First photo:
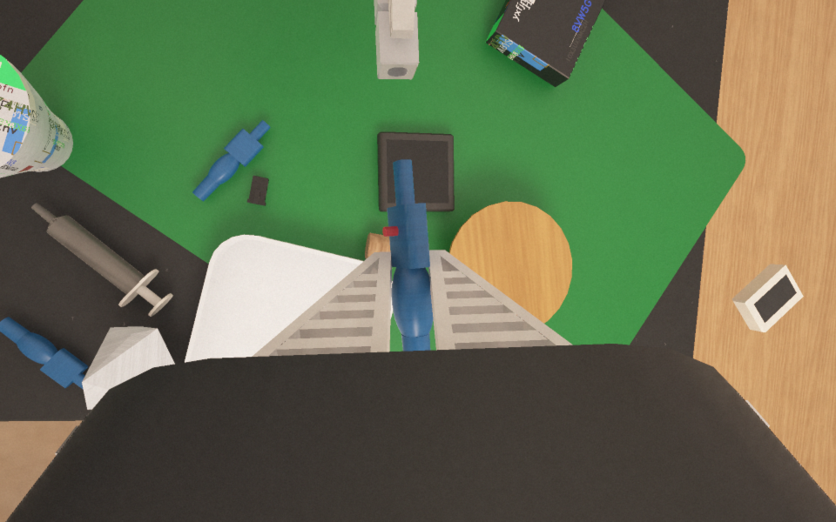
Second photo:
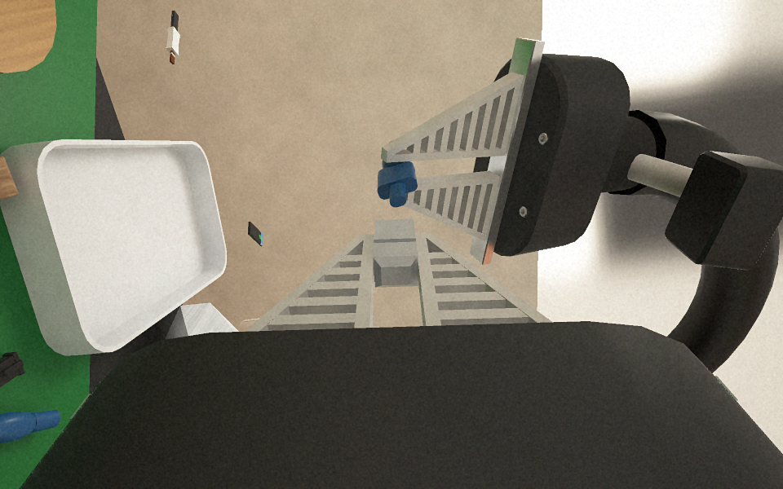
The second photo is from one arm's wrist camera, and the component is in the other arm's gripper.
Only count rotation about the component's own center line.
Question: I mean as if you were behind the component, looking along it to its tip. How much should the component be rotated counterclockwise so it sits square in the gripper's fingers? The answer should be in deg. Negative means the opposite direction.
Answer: 23
